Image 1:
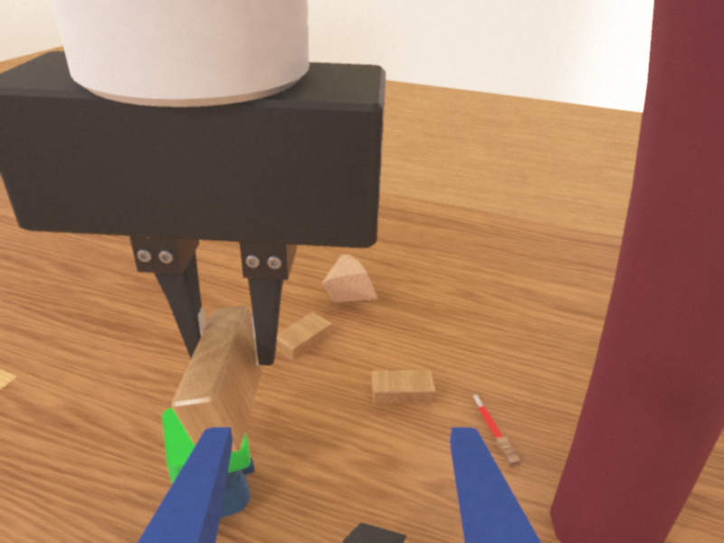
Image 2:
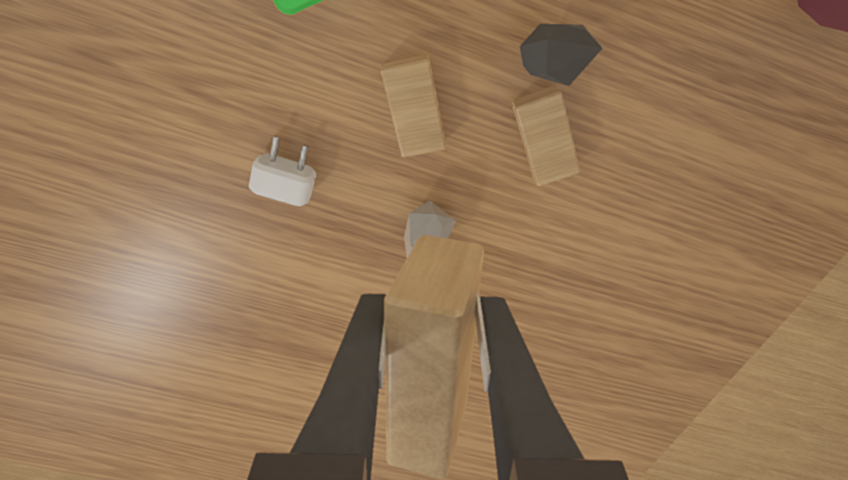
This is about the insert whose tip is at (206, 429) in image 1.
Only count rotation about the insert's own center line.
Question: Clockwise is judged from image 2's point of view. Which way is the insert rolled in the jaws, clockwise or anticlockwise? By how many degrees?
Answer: 15.3 deg clockwise
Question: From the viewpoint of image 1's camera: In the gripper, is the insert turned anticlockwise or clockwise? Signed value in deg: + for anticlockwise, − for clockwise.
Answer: 15.3
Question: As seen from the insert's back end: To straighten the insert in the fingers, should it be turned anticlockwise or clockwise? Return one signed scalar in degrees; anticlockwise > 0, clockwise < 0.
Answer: 15.3
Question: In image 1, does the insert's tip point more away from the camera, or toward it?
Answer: Toward
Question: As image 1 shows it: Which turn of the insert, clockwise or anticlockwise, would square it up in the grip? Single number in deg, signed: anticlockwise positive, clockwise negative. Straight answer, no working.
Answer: -15.3
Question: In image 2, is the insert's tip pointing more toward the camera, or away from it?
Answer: Away
